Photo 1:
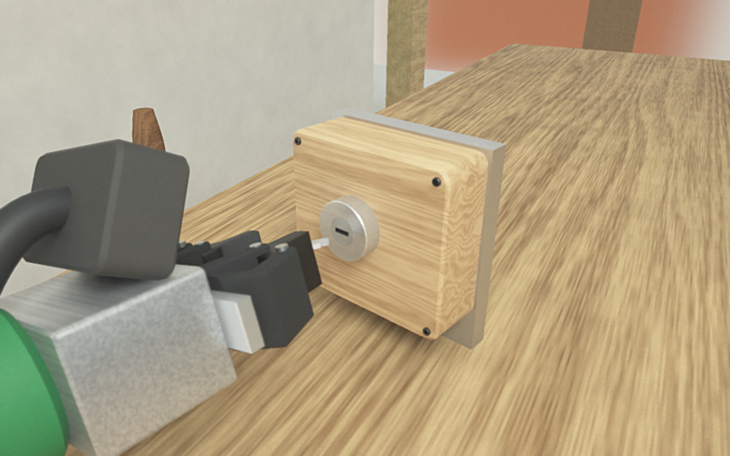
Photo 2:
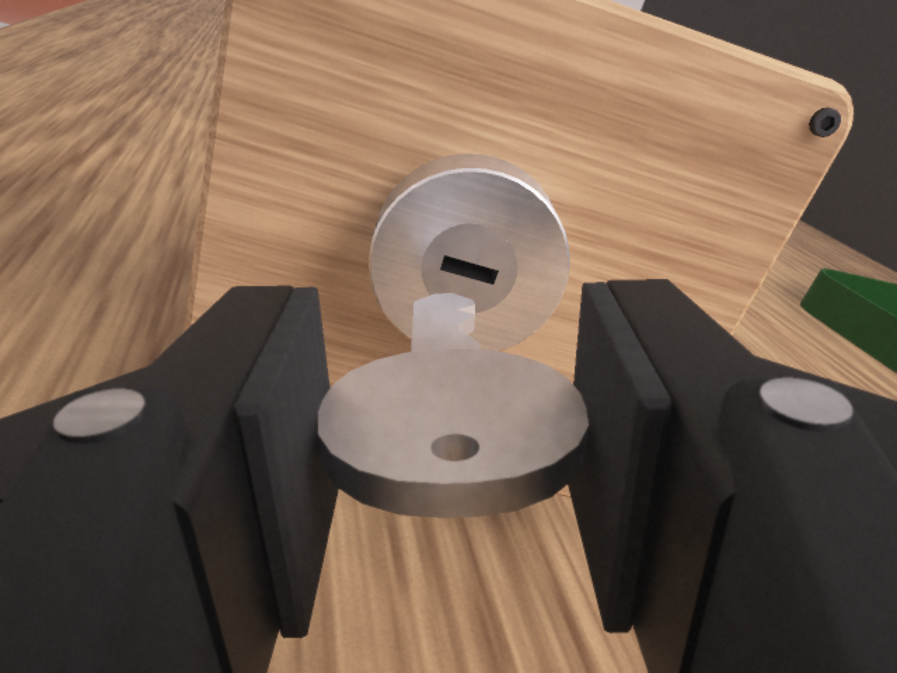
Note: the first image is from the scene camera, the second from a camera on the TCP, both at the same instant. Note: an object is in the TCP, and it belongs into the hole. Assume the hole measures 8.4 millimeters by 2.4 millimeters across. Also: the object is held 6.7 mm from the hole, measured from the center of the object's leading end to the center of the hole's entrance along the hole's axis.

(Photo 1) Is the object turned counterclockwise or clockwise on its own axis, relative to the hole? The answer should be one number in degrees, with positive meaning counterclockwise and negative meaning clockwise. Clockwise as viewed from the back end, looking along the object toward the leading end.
18

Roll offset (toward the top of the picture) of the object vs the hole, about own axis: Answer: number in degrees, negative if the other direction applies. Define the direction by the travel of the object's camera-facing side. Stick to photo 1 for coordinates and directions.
18

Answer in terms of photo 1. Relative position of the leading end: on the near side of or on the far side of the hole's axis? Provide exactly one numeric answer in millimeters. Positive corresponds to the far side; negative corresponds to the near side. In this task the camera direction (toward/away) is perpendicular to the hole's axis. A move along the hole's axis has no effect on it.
4.1

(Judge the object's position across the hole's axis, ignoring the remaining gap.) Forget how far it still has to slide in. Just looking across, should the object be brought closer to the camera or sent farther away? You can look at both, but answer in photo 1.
closer

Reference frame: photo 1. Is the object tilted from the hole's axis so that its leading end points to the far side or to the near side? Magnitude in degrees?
3° to the far side

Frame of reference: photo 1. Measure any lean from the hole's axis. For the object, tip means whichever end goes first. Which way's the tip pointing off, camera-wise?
Away from the camera.

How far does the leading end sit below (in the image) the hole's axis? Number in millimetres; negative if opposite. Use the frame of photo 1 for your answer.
0.5

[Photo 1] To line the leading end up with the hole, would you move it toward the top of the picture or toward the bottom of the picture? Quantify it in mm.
0.5 mm up
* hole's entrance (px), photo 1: (341, 231)
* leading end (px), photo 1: (327, 240)
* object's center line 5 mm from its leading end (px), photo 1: (319, 243)
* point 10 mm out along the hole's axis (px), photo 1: (326, 239)
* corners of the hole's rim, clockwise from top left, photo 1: (335, 226), (348, 232), (348, 236), (335, 231)
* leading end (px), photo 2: (444, 300)
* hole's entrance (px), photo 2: (469, 270)
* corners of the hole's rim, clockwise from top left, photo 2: (444, 255), (498, 270), (493, 284), (439, 269)
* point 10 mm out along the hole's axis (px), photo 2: (471, 298)
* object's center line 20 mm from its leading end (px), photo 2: (448, 362)
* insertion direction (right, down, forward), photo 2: [0.00, -0.47, 0.88]
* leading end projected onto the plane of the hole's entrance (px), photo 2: (444, 281)
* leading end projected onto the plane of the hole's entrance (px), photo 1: (337, 235)

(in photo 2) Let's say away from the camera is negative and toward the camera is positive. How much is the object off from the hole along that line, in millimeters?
-1.7 mm

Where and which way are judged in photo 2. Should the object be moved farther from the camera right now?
No
